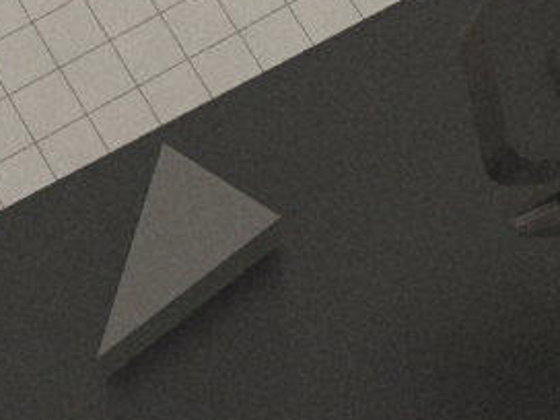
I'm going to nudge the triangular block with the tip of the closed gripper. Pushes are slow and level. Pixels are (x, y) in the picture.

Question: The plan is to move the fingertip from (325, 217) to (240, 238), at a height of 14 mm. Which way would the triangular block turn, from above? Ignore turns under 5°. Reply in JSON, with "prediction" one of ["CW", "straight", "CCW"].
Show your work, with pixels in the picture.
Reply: In the picture, it goes mostly left.
The center of mass is at (183, 251).
The push's line passes through the center of mass.
Pushing left, through the center of mass, slides it with almost no turn.
Answer: {"prediction": "straight"}
